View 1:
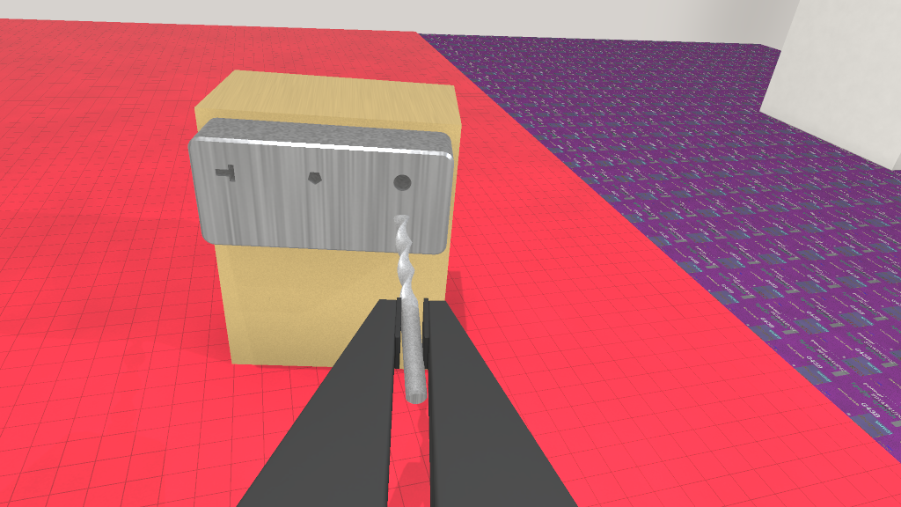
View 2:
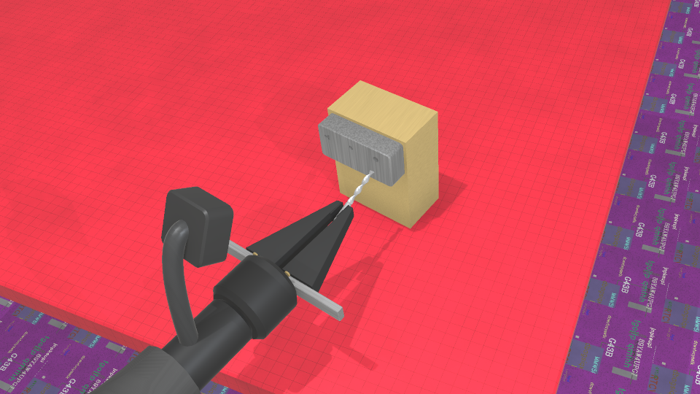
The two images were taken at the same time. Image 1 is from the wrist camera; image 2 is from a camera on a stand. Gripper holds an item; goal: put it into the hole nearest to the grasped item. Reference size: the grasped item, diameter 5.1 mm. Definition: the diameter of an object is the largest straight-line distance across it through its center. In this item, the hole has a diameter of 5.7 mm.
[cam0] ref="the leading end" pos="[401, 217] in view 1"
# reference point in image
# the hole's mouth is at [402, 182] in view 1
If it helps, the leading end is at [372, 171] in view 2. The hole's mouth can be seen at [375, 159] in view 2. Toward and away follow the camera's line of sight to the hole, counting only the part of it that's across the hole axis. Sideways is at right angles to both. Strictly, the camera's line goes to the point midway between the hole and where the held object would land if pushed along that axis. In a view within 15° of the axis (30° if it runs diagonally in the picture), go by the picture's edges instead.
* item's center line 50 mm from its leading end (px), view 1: [411, 335]
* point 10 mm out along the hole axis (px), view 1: [401, 196]
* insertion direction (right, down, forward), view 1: [-0.05, -0.52, 0.85]
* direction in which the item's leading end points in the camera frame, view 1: [-0.11, -0.65, 0.75]
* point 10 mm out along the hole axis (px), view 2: [368, 166]
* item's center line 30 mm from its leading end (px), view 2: [353, 196]
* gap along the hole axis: 7 mm
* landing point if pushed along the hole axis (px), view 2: [376, 167]
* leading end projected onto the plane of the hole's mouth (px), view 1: [402, 208]
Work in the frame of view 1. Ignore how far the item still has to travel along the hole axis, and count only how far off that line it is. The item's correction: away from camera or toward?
Toward the camera.
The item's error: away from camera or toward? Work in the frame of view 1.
Away from the camera.
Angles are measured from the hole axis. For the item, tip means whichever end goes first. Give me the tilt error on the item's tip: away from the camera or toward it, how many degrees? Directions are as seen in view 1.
Toward the camera, 9°
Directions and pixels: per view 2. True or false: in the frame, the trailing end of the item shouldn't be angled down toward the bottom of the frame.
True
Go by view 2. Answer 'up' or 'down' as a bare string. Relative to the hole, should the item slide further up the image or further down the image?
up
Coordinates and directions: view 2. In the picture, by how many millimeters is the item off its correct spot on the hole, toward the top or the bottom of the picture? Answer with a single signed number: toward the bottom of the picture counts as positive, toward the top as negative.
+5 mm
